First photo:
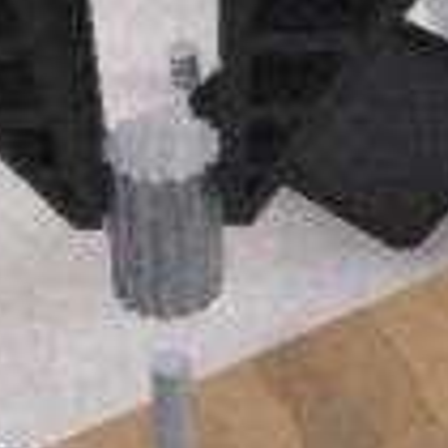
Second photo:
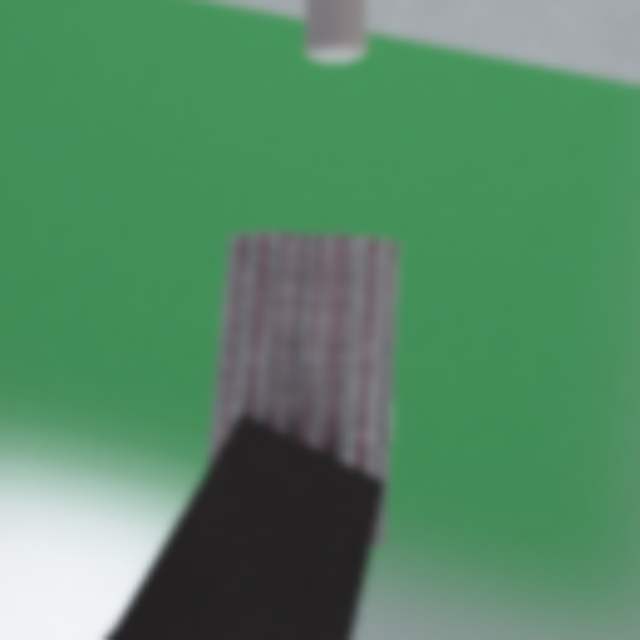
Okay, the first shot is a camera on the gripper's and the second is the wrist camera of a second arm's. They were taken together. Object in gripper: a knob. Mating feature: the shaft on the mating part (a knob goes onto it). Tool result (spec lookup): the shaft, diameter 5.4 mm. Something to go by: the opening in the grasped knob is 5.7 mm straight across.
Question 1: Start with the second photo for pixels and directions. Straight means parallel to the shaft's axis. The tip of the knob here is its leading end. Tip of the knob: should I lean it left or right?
Left.

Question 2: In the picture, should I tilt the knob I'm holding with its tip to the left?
Yes
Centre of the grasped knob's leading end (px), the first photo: (168, 281)
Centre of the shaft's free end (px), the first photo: (170, 361)
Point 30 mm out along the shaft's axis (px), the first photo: (160, 175)
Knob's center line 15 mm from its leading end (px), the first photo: (163, 187)
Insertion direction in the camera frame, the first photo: [0.01, 0.85, 0.53]
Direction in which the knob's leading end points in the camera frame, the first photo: [0.00, 0.81, 0.58]
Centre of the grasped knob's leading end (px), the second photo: (315, 238)
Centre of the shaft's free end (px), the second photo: (335, 56)
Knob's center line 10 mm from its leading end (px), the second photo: (305, 374)
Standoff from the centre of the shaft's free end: 15 mm
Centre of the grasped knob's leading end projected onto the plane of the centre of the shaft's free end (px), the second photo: (319, 57)
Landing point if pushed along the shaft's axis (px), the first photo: (172, 368)
